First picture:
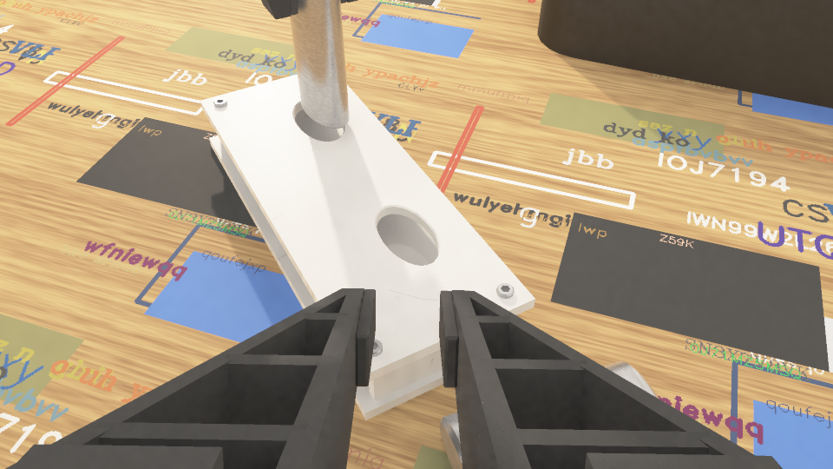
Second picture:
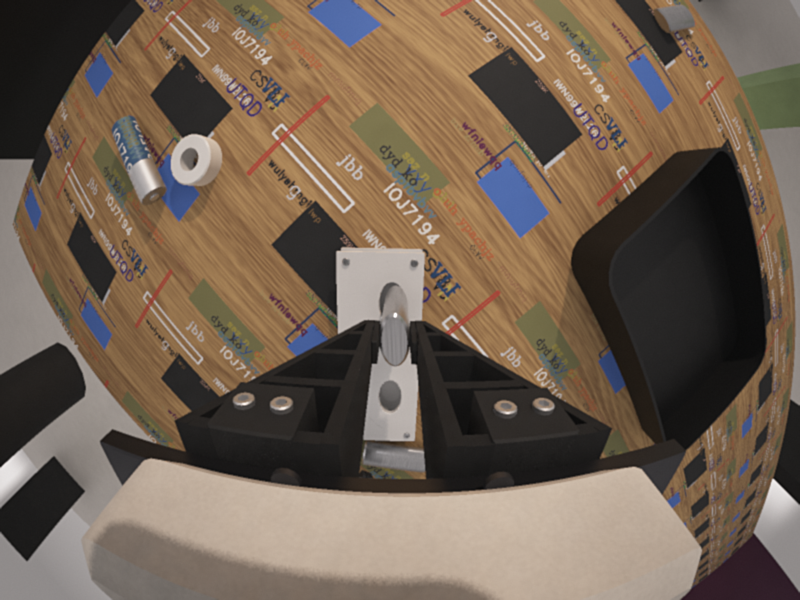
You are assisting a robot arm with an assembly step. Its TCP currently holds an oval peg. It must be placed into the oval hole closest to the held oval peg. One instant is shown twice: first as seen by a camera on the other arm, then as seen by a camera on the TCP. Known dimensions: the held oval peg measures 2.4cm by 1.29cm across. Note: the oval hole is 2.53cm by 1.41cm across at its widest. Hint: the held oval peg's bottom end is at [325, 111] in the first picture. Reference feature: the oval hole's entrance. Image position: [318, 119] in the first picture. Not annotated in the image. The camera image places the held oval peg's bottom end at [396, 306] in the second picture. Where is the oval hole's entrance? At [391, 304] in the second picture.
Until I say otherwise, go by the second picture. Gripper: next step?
Roll the oval peg 3.3° clockwise, as seen from its back end. Shift the oval peg 2.6 mm left. Then push it straight in.
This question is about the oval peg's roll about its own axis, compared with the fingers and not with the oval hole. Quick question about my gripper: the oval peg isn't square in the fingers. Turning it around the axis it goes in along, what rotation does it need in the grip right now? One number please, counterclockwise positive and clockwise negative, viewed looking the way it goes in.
-3.1°
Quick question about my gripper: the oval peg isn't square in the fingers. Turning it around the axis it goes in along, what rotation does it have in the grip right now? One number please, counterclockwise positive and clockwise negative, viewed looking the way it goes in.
3.1°
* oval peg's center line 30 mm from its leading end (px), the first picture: [316, 27]
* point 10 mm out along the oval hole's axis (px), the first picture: [315, 93]
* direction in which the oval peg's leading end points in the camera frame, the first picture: [0.00, 0.71, 0.70]
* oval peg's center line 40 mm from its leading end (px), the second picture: [394, 333]
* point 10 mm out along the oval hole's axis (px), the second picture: [391, 309]
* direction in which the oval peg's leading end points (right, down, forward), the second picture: [0.01, -0.26, 0.97]
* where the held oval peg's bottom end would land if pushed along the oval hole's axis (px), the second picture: [396, 304]
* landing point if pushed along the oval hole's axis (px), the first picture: [325, 117]
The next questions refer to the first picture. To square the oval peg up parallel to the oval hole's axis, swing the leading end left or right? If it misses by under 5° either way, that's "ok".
ok
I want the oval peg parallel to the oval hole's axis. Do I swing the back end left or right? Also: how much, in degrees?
right, 0.3°
